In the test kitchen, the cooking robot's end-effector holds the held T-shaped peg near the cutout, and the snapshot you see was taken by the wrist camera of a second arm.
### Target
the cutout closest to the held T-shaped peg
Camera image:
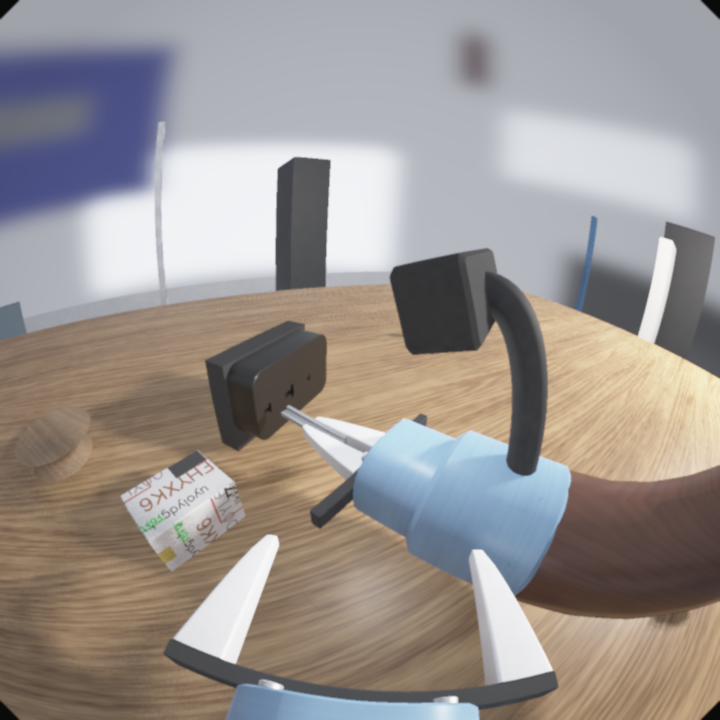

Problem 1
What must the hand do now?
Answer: Swing the held T-shaped peg's tail end 8° up in the image and 11° away from the camera, pivoting on its tip. Shift the held T-shaped peg 2.7 mm down in the image and 2.2 mm away from the camera. Then push it straight in.

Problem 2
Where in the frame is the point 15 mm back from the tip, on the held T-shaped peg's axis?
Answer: (300, 420)

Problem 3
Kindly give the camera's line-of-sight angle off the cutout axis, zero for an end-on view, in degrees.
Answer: 56

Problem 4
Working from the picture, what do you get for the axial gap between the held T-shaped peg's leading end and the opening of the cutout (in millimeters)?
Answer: 15.2

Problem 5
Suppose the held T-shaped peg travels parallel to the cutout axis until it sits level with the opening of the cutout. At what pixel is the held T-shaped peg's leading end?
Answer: (267, 405)

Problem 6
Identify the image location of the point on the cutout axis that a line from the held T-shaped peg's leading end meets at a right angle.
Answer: (285, 416)
